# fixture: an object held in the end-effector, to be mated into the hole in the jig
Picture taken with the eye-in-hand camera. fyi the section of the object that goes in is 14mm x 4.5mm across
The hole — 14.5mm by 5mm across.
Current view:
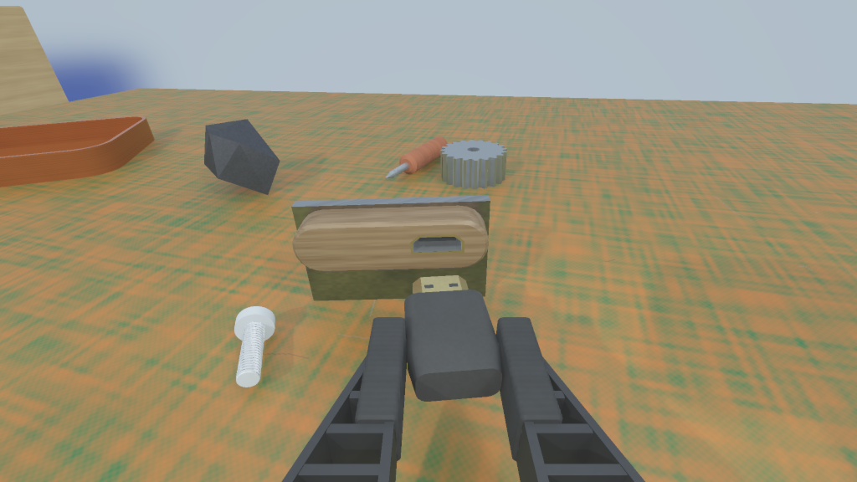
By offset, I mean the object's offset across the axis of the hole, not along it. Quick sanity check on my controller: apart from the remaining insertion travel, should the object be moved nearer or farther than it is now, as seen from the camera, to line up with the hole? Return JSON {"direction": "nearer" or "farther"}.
{"direction": "nearer"}

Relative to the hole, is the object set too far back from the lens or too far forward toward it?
Too far back from the lens, 2.0 mm.

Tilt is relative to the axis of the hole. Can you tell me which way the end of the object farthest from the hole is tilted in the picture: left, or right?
Right

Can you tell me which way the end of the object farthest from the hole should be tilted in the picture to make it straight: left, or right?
Left

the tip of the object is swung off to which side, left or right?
left
